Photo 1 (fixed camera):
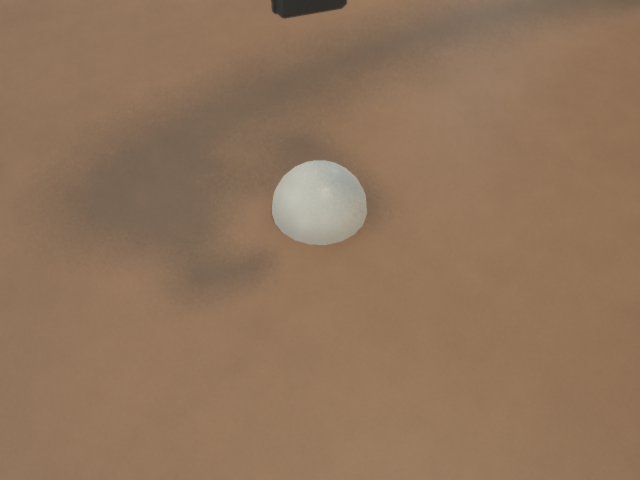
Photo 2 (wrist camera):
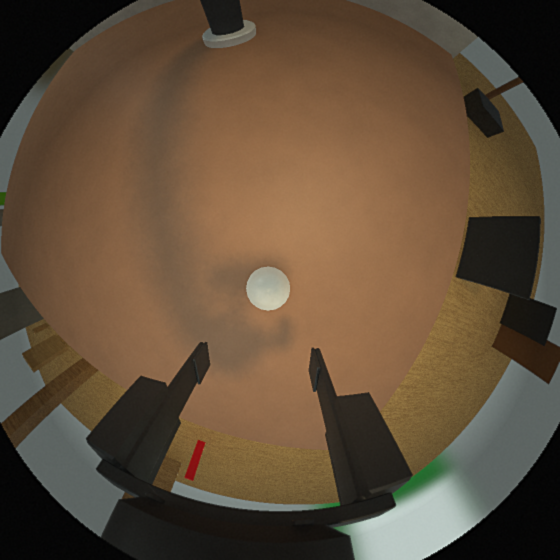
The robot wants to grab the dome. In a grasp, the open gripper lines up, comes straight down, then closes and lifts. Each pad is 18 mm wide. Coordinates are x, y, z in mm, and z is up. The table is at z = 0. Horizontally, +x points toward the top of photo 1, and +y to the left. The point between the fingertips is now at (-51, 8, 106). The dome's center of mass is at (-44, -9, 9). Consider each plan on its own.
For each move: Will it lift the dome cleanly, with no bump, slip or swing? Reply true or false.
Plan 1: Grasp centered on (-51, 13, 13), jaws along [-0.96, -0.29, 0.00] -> false
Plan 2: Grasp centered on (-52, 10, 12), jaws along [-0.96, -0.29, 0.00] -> false
